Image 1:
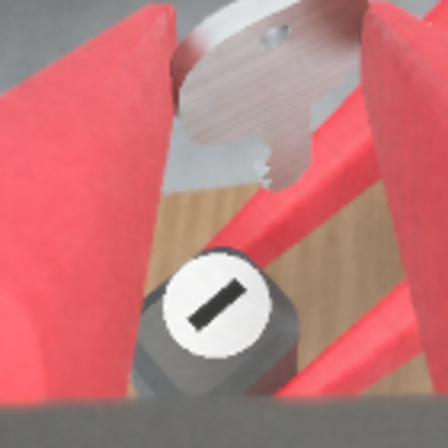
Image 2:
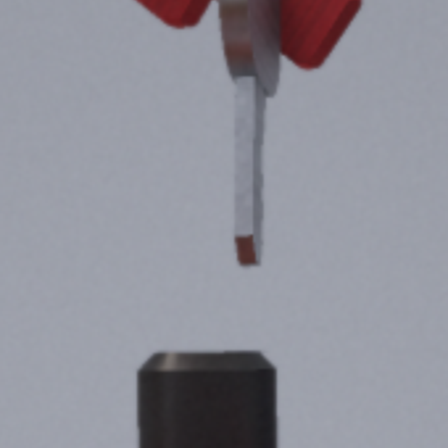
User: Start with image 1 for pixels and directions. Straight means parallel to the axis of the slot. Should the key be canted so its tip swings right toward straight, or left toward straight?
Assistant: Left
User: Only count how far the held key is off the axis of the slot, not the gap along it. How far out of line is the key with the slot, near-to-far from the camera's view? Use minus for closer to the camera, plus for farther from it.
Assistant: +12.7 mm
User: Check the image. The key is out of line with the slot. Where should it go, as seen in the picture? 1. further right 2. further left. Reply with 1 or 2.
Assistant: 2
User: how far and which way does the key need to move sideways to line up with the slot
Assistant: 9.7 mm left
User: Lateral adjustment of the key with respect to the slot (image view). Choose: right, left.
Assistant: Left
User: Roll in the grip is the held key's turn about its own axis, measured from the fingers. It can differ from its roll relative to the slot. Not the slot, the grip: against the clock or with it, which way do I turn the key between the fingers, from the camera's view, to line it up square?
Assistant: with
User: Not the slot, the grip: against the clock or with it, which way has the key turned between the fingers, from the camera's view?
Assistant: against
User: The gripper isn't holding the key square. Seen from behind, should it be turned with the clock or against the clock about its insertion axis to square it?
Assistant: It should be turned with the clock.
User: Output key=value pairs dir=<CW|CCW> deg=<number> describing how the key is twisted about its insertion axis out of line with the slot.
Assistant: dir=CW deg=13.5
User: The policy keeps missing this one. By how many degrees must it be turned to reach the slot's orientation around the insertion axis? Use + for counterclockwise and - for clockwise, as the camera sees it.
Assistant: 13.5°
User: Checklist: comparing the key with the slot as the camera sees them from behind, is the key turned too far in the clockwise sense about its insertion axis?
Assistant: Yes
